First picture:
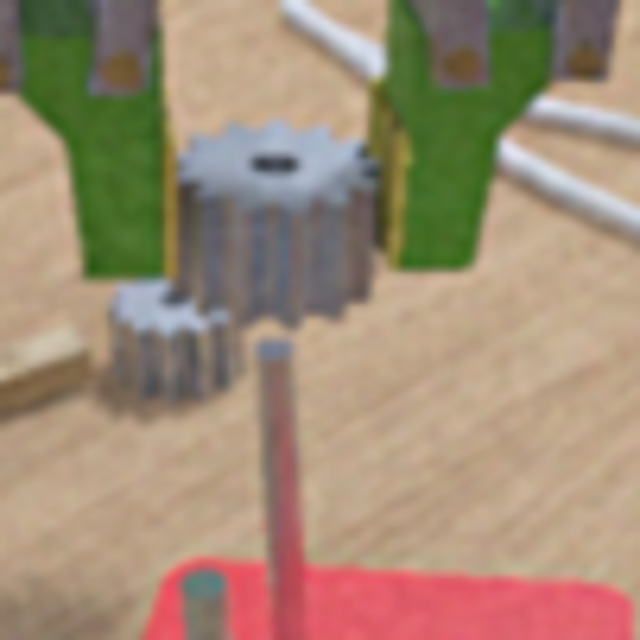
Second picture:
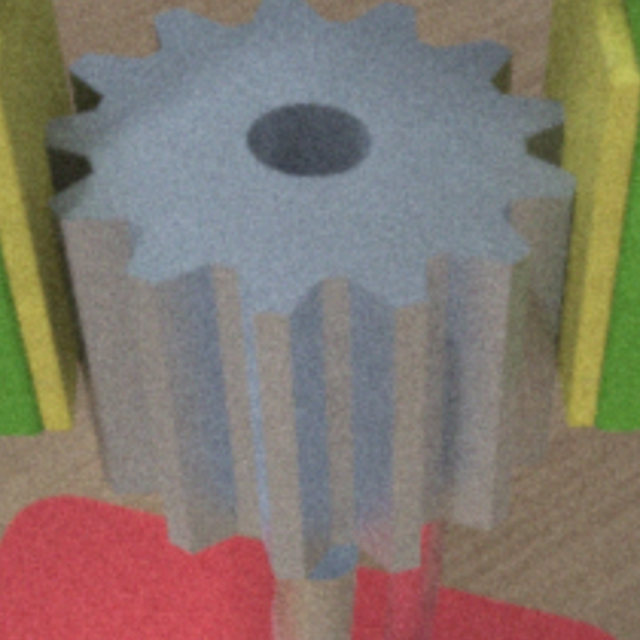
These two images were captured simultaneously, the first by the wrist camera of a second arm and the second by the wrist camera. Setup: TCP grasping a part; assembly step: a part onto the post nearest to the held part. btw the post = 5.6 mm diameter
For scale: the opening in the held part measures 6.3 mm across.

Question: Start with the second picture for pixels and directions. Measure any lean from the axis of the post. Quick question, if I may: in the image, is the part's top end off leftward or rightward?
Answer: It is off 4.4° leftward.
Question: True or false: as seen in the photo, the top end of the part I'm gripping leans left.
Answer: True
